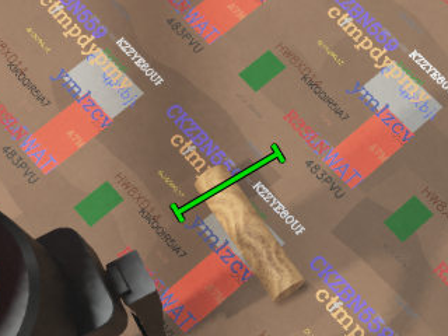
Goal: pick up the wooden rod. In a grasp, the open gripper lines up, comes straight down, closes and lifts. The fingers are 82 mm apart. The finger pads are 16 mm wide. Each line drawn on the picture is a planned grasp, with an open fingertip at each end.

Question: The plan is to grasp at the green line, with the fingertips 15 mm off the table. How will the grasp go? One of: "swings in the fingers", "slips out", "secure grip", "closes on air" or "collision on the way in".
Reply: secure grip
